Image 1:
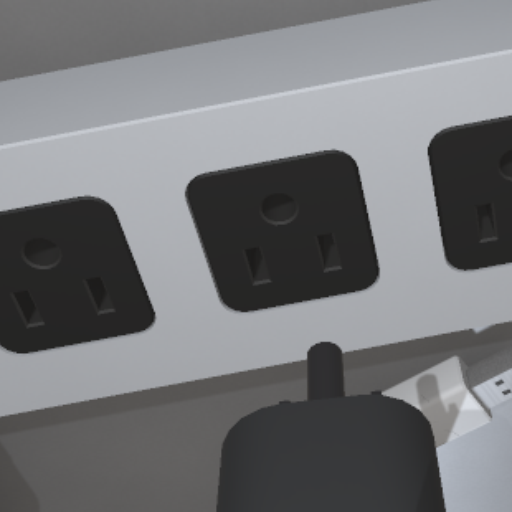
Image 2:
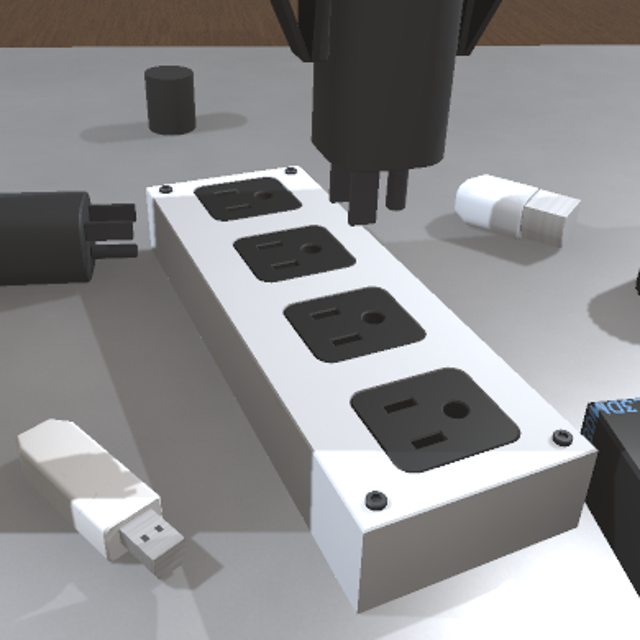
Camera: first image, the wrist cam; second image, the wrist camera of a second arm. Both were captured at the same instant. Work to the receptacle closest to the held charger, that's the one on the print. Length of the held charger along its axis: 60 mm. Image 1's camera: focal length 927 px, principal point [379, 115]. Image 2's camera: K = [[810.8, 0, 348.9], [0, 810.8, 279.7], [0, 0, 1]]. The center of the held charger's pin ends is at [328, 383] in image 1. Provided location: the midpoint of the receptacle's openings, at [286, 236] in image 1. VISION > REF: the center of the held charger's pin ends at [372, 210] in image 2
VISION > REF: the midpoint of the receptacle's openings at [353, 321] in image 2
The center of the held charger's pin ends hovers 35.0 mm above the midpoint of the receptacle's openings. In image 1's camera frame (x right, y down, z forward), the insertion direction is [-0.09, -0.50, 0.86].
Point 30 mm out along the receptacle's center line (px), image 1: [287, 365]
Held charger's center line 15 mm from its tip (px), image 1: [332, 473]
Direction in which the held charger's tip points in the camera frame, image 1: [-0.08, -0.49, 0.87]
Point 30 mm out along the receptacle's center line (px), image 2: [359, 219]
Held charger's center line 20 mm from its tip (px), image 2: [378, 128]
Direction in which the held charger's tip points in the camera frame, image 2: [-0.06, 0.87, 0.50]
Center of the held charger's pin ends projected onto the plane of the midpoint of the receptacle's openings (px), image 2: [364, 333]
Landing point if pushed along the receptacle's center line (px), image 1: [319, 229]
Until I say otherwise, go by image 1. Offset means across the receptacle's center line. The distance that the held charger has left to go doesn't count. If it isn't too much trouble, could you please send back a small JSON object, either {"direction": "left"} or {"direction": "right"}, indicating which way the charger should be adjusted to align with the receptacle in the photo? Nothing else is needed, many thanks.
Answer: {"direction": "left"}
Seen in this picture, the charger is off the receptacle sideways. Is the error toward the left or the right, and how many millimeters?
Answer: Toward the right, 5.7 mm
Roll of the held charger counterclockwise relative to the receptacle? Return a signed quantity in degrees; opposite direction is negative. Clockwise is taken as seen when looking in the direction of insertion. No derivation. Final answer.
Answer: -5
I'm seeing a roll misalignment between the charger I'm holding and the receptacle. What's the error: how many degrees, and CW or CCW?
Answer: 5° CW
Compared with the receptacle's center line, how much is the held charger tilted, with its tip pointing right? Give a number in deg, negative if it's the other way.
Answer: 1
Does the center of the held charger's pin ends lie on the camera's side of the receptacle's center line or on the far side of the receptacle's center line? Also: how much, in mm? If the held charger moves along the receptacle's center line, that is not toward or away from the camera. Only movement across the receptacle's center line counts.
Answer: 1.2 mm to the camera's side
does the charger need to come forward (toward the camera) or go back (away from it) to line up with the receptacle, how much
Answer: back, 1.2 mm
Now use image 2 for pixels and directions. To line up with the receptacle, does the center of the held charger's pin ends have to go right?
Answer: No
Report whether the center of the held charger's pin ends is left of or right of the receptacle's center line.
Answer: Right
